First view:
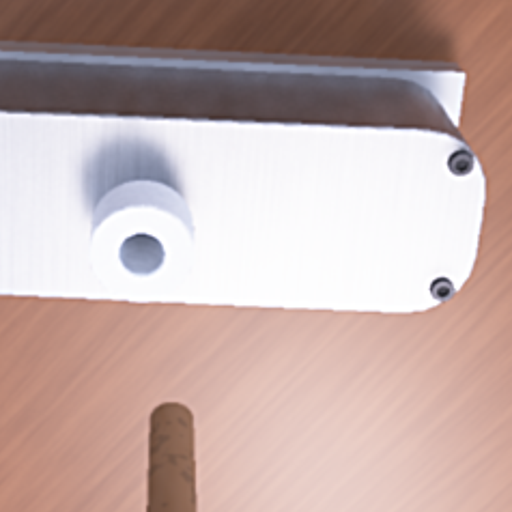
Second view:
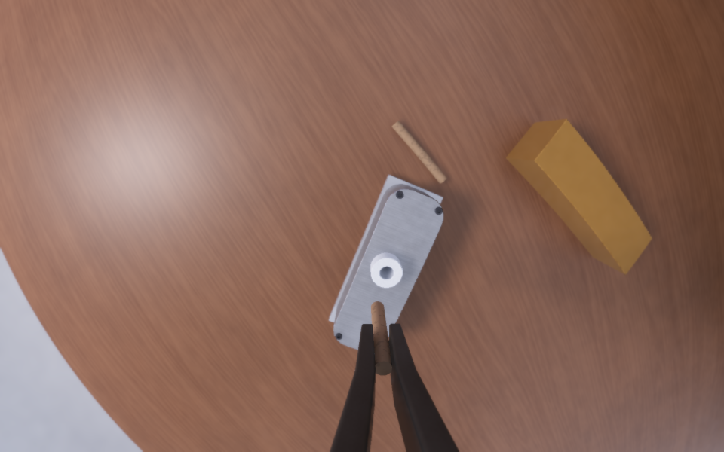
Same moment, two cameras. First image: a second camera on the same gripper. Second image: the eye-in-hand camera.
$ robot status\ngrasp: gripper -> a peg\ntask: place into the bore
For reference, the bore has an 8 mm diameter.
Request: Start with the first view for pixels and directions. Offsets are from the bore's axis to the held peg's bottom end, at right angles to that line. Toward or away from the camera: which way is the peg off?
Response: Away from the camera
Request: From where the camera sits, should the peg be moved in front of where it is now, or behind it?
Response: in front
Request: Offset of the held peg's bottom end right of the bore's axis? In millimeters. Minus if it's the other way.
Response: 5.2
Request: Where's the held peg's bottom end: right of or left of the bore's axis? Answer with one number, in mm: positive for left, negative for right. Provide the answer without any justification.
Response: -5.2
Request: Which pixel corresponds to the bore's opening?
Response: (141, 254)
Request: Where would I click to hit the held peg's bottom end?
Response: (171, 420)
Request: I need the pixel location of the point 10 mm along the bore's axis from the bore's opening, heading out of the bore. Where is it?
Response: (140, 283)
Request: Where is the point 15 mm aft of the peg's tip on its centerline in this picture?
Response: (171, 493)
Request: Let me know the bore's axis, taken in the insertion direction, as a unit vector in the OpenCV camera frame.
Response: [0.00, -0.34, 0.94]
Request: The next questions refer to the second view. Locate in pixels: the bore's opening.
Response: (386, 273)
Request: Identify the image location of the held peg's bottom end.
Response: (377, 307)
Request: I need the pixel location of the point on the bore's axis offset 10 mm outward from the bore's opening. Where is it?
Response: (388, 279)
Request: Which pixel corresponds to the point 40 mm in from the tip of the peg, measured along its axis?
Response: (381, 353)
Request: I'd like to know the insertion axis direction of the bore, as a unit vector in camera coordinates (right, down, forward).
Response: [0.00, -0.21, 0.98]
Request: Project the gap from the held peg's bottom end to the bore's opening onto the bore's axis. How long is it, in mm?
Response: 38.4 mm
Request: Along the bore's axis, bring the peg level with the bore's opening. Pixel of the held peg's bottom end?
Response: (374, 278)
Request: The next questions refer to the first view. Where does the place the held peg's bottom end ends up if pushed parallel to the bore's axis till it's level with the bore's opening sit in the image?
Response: (171, 284)
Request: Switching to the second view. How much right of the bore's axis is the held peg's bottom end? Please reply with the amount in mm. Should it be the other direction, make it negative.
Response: -7.3
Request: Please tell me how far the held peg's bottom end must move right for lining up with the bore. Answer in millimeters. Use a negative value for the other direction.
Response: 7.3
